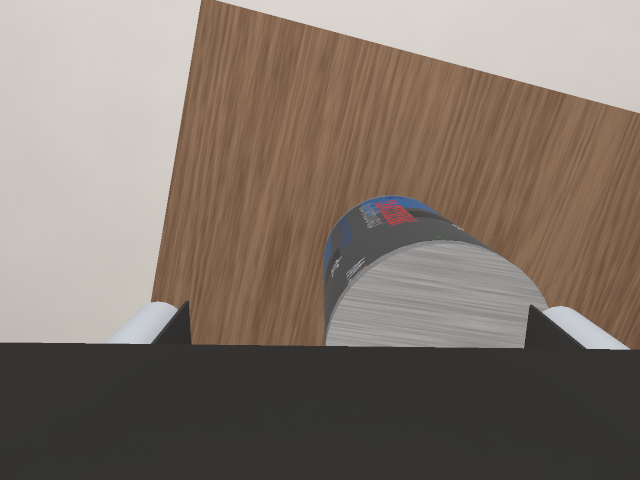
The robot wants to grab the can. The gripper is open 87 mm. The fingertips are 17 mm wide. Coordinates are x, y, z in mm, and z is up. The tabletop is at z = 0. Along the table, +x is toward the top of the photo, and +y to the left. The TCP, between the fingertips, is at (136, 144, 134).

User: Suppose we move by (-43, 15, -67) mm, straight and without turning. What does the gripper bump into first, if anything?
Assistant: The can
